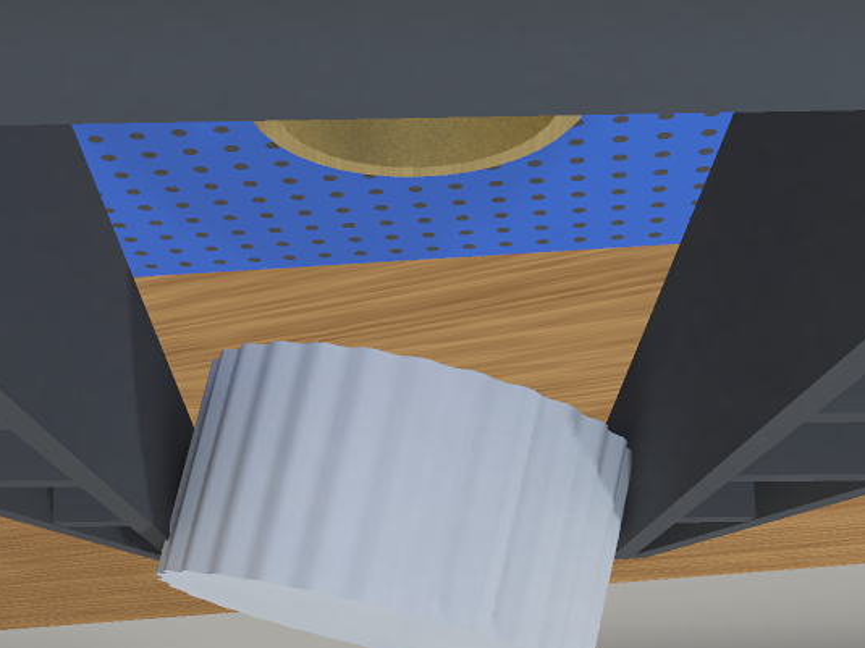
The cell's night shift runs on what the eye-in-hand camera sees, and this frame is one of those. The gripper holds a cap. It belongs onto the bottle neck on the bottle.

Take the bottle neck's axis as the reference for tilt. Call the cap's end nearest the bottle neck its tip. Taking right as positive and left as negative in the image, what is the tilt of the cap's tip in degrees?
14°

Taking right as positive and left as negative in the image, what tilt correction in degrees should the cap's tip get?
-14°

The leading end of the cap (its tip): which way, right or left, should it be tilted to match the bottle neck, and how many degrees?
Left, 14°
